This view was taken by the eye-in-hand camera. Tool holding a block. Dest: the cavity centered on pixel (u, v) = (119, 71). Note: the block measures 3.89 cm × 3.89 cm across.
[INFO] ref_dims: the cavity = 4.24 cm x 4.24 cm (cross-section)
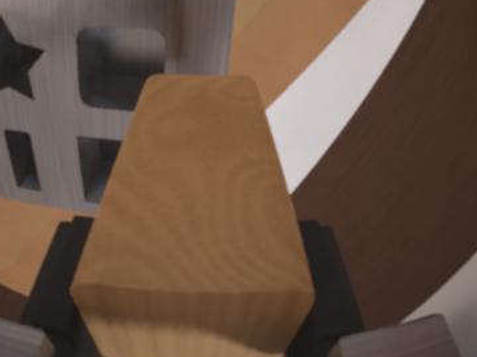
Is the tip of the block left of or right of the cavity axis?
right
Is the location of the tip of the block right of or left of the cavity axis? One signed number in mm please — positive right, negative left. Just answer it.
+37
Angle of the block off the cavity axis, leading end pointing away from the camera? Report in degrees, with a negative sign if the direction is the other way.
-1
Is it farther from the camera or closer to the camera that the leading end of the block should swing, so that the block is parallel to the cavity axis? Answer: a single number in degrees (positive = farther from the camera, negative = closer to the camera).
+1
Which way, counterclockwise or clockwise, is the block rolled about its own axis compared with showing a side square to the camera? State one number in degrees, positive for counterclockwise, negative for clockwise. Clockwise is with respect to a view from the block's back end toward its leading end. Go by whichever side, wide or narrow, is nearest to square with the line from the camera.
+1
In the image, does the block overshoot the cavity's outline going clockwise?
No.
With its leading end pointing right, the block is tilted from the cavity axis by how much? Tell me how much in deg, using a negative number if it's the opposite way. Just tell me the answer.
+1
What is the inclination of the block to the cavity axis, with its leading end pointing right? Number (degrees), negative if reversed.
+1
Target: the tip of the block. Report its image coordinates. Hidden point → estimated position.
[200, 124]
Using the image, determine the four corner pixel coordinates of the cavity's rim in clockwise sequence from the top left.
[75, 25], [166, 30], [162, 114], [80, 106]
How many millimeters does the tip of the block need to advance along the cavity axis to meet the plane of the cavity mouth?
42 mm
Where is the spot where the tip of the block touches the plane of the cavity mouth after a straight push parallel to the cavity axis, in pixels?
[200, 78]
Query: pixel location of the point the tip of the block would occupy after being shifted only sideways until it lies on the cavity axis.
[96, 114]
